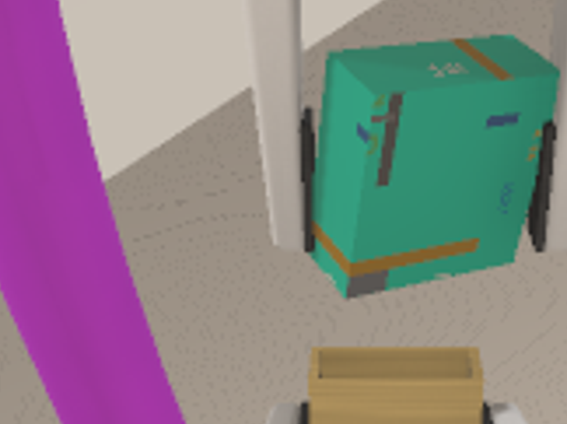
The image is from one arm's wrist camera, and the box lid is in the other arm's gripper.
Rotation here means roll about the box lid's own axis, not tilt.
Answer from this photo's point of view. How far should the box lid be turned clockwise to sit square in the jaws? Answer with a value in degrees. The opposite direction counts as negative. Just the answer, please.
29

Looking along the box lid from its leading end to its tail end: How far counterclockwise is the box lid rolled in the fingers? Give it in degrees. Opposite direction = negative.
-29

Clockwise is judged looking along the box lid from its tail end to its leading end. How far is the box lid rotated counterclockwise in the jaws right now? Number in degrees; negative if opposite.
29

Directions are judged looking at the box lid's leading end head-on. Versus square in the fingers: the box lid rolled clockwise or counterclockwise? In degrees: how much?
29° clockwise
